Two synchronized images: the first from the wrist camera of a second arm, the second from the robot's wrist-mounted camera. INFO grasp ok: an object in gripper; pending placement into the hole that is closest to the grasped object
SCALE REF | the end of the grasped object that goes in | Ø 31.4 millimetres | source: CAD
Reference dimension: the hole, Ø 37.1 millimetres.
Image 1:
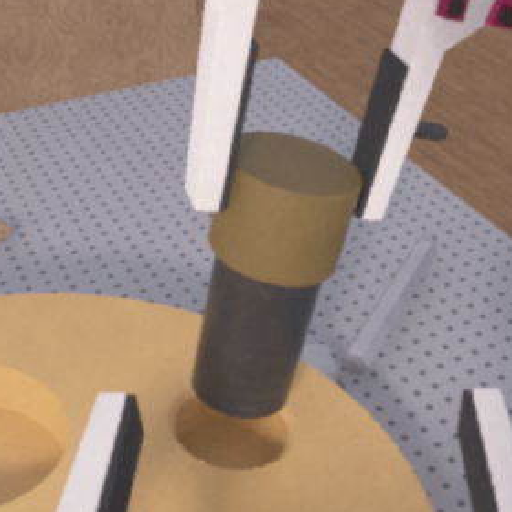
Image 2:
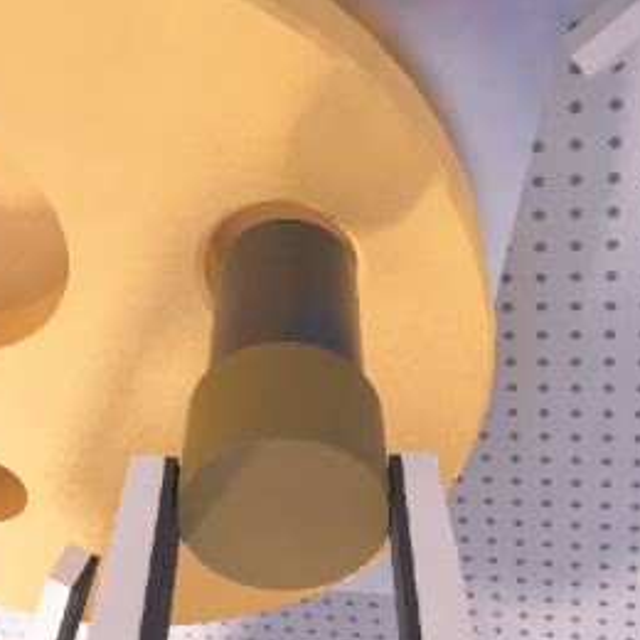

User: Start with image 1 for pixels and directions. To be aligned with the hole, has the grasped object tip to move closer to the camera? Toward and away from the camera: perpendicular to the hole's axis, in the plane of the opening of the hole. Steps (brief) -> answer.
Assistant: Image 1: tip at (240, 385), hole at (232, 423)
Image 2: tip at (287, 281), hole at (280, 275)
Let g be the gap along the axis, d the offset away from image 1's camera, and s the offset to the right in image 1
s ≈ 0.1 mm
In image 1 it looks 12.1 mm out along the axis: 0.73 g + 0.68 d = 12.1
In image 2 it looks 1.0 mm out along the axis: 0.53 g - 0.81 d + 0.23 s = 1.0
Solving: g = 11.0 mm, d = 6.0 mm
Answer: Yes
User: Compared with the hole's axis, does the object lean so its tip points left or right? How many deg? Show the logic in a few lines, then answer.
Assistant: Tip at (240, 385)
50 mm back along its center line: (273, 249)
If it were straight, that would be at (266, 251)
The difference has a component of 6.7 px right
At about 3.61 px/mm, that's 6.7 / 3.61 = 1.9 mm
Its tail end leans asin(1.9 / 50) = 2° that way, so its tip points left
Answer: 2 deg left
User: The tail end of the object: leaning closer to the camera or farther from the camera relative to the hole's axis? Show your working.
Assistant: Tip at (240, 385)
50 mm back along its center line: (273, 249)
If it were straight, that would be at (266, 251)
The difference has a component of 3.2 px farther from the camera
At about 1.87 px/mm, that's 3.2 / 1.87 = 1.7 mm
Its tail end leans asin(1.7 / 50) = 2° that way, so its tip points closer to the camera
Answer: Farther
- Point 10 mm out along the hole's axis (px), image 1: (237, 400)
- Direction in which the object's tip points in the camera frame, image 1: [-0.25, 0.75, 0.61]
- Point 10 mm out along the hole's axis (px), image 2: (277, 299)
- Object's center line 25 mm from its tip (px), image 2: (286, 345)
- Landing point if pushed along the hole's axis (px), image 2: (290, 255)
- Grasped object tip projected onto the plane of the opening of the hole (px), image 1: (235, 410)
